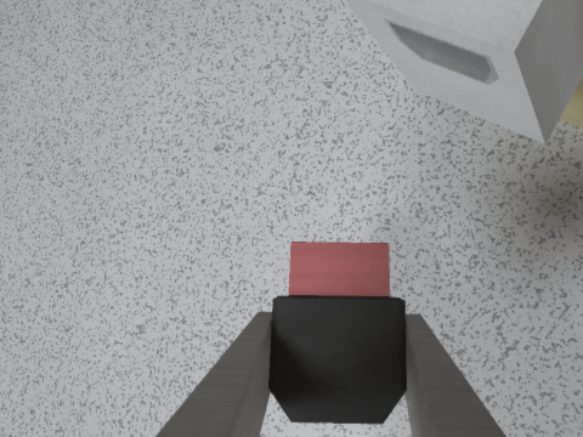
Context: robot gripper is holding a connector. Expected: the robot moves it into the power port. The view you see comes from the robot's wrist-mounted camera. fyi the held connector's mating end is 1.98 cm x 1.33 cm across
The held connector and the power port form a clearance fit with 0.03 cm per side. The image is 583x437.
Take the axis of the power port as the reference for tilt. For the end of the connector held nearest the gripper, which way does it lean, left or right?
right
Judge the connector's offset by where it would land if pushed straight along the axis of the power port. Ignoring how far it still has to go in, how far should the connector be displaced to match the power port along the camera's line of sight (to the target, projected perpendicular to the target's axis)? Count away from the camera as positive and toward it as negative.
-13.4 mm
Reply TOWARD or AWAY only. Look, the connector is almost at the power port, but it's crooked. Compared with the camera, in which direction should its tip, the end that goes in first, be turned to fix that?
TOWARD
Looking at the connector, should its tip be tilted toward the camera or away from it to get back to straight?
toward
